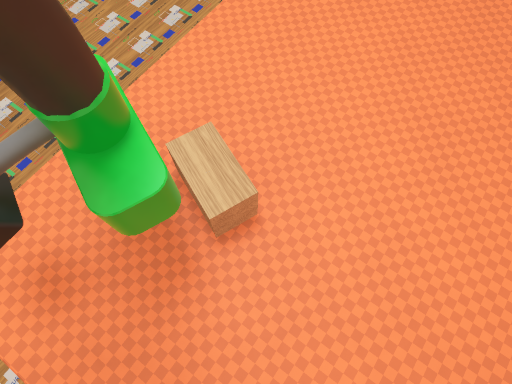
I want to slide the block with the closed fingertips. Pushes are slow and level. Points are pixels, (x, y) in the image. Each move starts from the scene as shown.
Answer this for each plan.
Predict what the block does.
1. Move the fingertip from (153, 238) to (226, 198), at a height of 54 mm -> It slides, and turns counterclockwise by about 30° (seen from above).
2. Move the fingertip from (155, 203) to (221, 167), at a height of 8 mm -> It slides, and turns clockwise by about 25° (seen from above).
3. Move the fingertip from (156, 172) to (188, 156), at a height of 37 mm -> It slides, and turns clockwise by about 20° (seen from above).
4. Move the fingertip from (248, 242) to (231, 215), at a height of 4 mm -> It slides along with almost no turn.
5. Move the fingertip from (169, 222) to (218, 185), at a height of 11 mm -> It slides along with almost no turn.
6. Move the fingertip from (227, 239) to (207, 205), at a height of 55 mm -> It slides, and turns clockwise by about 5° (seen from above).
